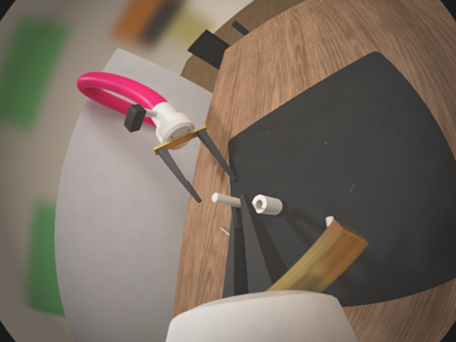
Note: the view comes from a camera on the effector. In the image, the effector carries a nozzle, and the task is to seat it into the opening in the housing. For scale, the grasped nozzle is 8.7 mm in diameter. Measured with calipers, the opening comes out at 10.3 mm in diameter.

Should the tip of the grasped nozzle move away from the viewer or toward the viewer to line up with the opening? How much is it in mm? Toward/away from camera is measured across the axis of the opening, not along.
8.8 mm away
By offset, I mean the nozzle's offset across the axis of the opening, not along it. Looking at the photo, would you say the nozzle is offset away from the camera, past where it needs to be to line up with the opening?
No
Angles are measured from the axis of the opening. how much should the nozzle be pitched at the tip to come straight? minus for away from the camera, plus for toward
-5°
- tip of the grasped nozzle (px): [263, 208]
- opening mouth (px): [259, 203]
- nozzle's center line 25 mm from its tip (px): [247, 205]
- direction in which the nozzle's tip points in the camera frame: [0.79, 0.29, 0.54]
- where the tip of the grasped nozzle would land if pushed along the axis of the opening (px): [264, 208]
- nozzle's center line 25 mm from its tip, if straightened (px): [248, 206]
